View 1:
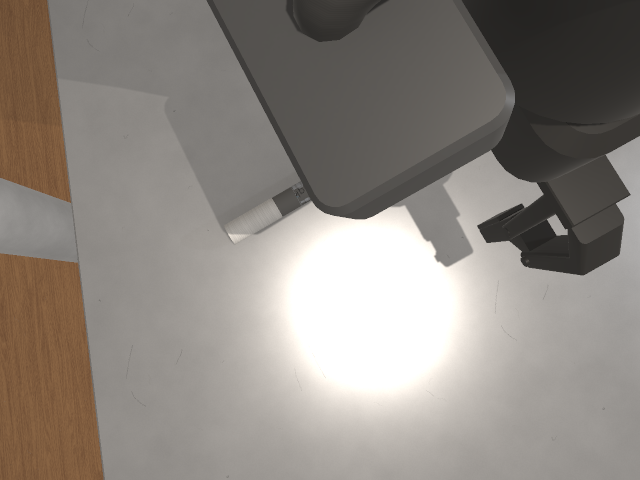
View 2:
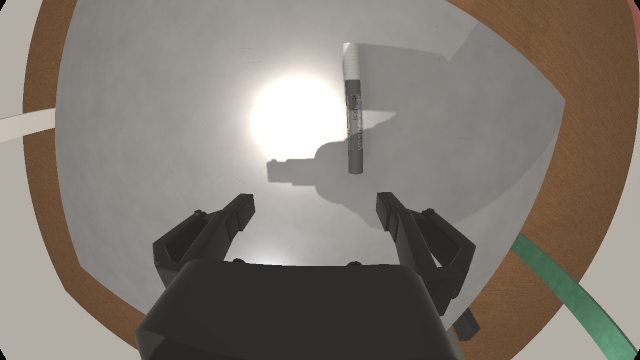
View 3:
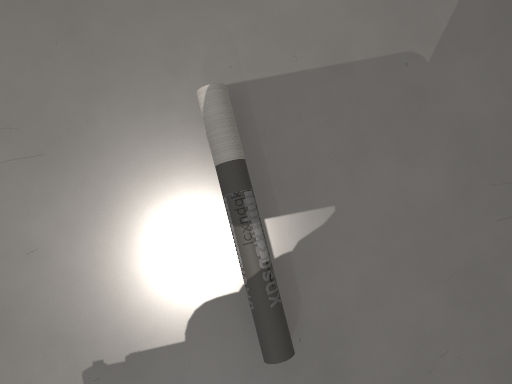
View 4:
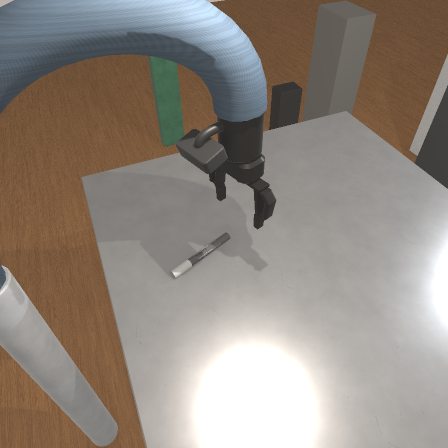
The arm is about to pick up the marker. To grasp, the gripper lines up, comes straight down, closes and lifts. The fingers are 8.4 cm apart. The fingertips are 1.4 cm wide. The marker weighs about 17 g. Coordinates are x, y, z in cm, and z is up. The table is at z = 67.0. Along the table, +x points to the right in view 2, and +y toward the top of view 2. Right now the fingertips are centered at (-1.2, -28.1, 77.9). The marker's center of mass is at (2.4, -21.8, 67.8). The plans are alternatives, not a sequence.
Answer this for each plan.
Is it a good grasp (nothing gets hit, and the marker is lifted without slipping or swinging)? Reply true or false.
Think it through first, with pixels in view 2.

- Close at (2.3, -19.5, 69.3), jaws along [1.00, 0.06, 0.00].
Open fingertips: (311, 87) and (395, 85)
Their height above the table: 2.3 cm
Way in: clear.
Between the pads: nothing. They close 0.7 cm short of it.
Answer: false

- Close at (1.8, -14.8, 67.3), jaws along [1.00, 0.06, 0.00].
Open fingertips: (308, 47) and (385, 45)
Their height above the table: 0.3 cm
Way in: clear.
The fingers overlap it by 1.3 cm from their tips.
Width at the pads: 1.5 cm
Once gripped, the pads press on it head-on.
Weight: about 17 g
Center of mass: (353, 107), 6.8 cm horizontally from the middle of where it's gripped
The pads can hold that.
Answer: true

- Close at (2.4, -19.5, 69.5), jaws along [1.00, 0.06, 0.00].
Open fingertips: (312, 87) and (397, 85)
Their height above the table: 2.5 cm
Way in: clear.
Between the pads: nothing. They close 0.9 cm short of it.
Answer: false

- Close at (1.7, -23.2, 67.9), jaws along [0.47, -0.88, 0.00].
Open fingertips: (327, 86) and (363, 156)
Their height above the table: 0.9 cm
Way in: a finger hits the marker at (359, 160).
Answer: false

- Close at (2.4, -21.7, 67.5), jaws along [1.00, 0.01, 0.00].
Open fingertips: (313, 106) and (391, 108)
Their height above the table: 0.5 cm
Way in: clear.
The fingers overlap it by 1.1 cm from their tips.
Width at the pads: 1.6 cm
Once gripped, the pads press on it head-on.
Weight: about 17 g
Center of mass: (353, 107), 0.1 cm horizontally from the middle of where it's gripped
The pads can hold that.
Answer: true
